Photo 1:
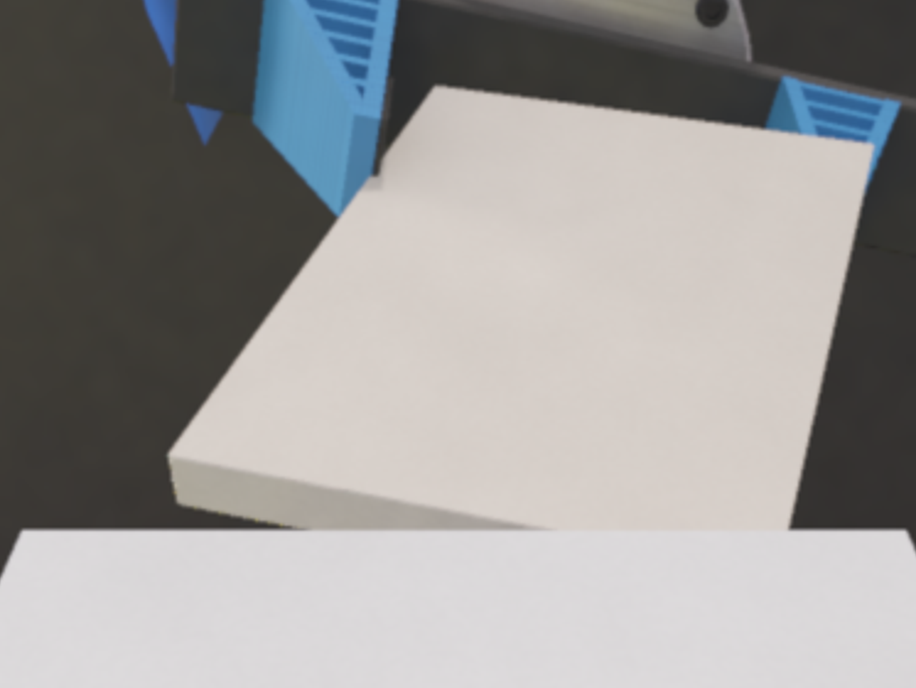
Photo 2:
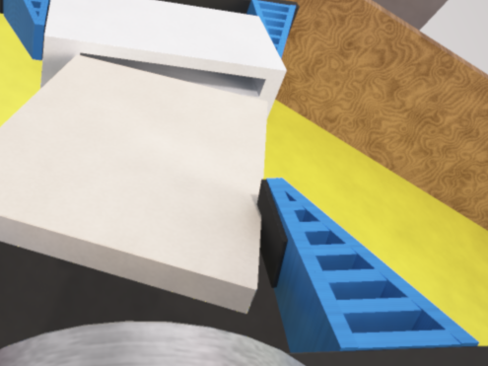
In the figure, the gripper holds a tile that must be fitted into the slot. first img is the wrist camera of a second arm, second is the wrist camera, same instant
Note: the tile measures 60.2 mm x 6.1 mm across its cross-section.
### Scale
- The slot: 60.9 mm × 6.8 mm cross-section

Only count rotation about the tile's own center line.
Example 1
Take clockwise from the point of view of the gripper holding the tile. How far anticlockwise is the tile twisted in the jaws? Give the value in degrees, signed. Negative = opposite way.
-12
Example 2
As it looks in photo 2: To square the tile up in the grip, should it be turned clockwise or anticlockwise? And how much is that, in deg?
12° anticlockwise
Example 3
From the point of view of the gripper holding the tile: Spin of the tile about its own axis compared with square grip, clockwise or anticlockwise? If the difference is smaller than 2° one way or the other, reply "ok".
clockwise
